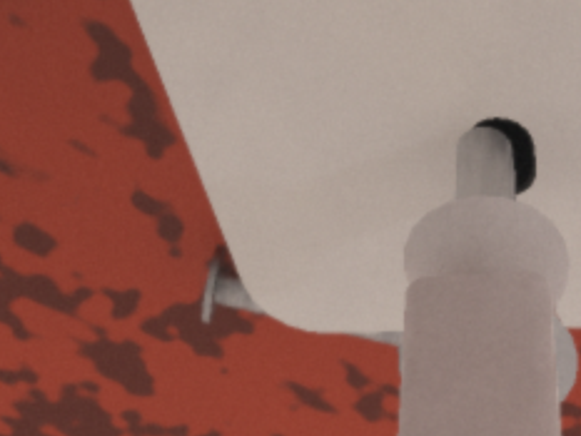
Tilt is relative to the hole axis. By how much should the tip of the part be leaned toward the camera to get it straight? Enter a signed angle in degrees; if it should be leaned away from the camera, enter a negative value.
2.3°
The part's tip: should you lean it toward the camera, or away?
toward
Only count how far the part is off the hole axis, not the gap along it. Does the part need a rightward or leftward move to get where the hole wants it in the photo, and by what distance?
Rightward, 1.7 mm
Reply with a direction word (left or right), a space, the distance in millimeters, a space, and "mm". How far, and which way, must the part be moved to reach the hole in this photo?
right 1.7 mm
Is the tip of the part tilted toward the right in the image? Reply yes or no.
no
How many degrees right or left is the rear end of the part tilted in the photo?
3.3° right.
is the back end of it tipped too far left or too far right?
right
